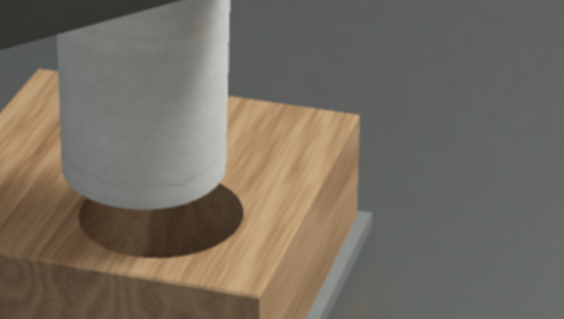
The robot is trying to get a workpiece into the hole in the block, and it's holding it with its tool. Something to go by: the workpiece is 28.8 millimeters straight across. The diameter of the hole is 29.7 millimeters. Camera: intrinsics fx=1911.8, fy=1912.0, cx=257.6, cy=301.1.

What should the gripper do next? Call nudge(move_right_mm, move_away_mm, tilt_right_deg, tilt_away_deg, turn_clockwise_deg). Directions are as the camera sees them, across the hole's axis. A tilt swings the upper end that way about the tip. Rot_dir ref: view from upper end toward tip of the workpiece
nudge(2.7, 2.0, -2, 2, 0)
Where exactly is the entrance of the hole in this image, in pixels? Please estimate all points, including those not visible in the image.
(161, 213)
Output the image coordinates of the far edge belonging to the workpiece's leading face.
(142, 122)
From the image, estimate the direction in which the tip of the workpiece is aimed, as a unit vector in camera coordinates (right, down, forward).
[-0.03, 0.81, 0.59]
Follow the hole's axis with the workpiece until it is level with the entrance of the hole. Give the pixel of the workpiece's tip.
(146, 220)
